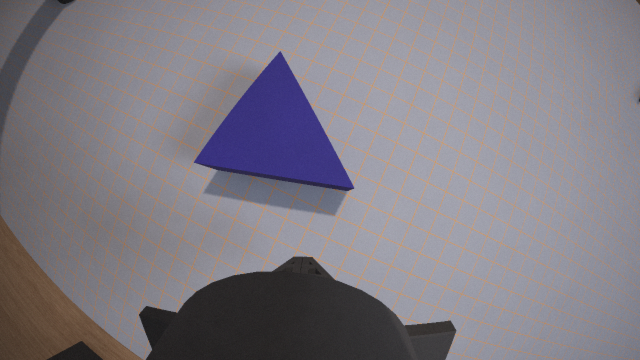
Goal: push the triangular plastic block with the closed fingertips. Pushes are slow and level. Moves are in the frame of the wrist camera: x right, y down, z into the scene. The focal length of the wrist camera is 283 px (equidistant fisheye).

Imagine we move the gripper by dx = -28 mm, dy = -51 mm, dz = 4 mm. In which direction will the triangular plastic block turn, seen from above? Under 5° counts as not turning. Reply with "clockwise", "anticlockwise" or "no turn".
clockwise

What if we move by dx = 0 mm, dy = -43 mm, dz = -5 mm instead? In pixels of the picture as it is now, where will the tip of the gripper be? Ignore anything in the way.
[301, 170]

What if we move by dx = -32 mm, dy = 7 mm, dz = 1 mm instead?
[237, 274]

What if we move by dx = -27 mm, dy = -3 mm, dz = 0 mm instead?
[245, 256]
